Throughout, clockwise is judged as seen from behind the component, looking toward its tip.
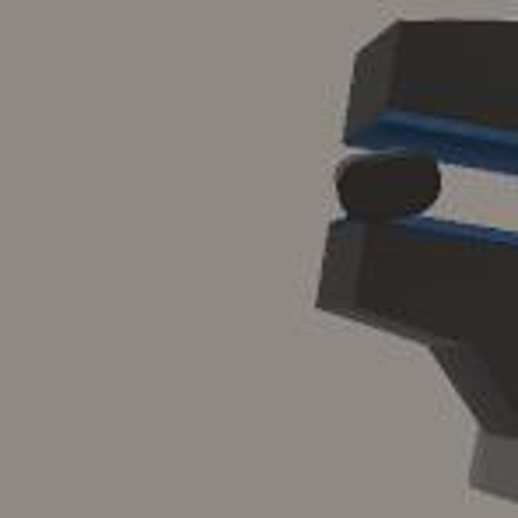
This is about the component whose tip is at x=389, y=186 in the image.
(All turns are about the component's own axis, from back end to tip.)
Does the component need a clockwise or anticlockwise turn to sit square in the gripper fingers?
Anticlockwise
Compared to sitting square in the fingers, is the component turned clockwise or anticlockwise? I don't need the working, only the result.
Clockwise
